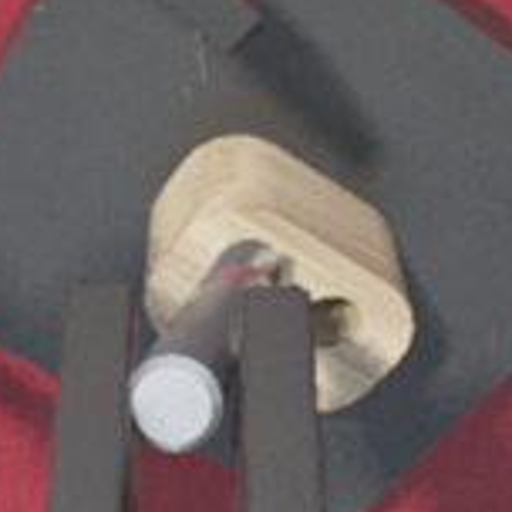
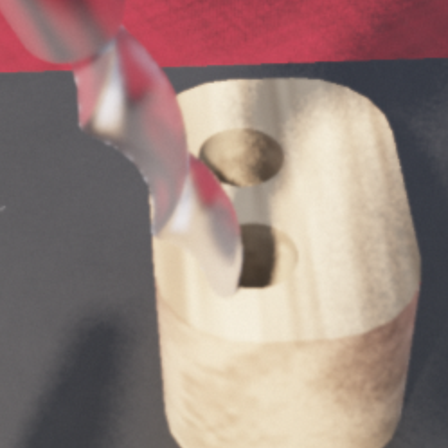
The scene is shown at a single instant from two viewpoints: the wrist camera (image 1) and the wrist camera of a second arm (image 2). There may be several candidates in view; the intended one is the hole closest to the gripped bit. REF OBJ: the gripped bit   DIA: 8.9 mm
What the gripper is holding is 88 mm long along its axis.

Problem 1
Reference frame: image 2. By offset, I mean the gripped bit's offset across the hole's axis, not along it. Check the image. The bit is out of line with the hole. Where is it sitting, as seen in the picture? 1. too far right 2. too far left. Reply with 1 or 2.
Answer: 2

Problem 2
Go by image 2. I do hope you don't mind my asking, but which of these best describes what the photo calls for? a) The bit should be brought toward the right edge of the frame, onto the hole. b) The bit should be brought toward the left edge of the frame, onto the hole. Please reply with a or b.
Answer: a

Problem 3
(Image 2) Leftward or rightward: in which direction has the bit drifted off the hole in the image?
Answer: Leftward

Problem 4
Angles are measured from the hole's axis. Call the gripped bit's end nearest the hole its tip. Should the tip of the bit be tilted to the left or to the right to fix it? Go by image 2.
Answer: The tip should be tilted to the left.

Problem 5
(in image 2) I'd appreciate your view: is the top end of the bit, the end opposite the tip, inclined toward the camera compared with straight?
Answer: Yes

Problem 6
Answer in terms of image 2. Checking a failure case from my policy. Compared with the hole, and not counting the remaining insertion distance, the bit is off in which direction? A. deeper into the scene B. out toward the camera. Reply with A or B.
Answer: B
